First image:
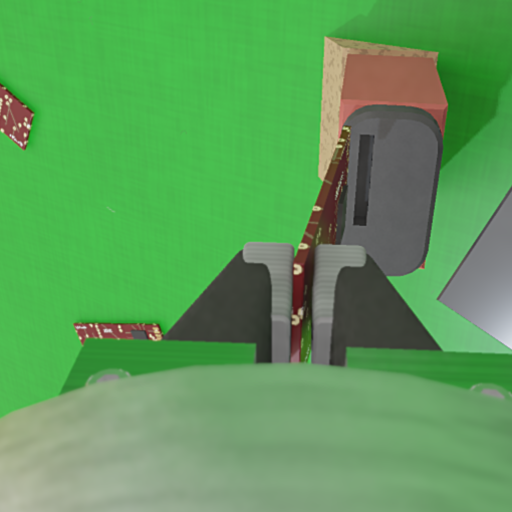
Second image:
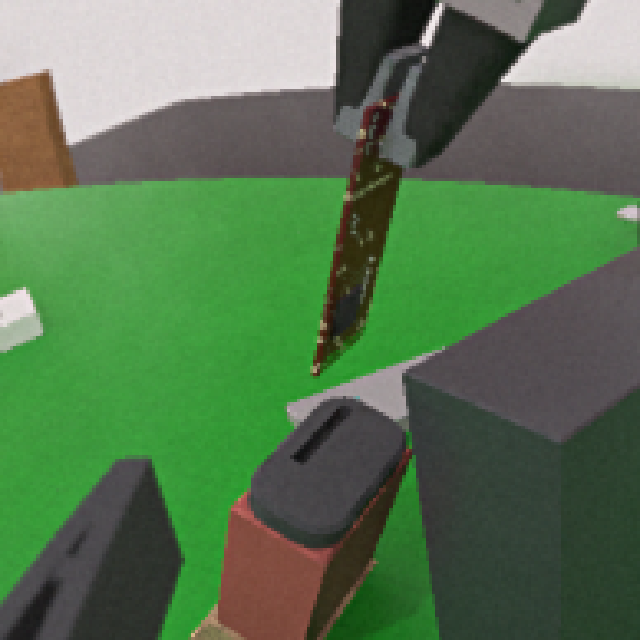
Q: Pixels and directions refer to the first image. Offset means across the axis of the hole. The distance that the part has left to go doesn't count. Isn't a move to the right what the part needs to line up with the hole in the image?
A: Yes

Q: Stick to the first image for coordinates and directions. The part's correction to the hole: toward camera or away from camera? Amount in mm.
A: Away from camera, 8.6 mm.

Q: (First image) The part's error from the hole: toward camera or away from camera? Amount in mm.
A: Toward camera, 8.6 mm.

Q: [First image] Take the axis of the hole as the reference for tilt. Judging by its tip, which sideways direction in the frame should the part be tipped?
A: Left

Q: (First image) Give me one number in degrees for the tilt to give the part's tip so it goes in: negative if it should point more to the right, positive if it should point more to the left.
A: +4°
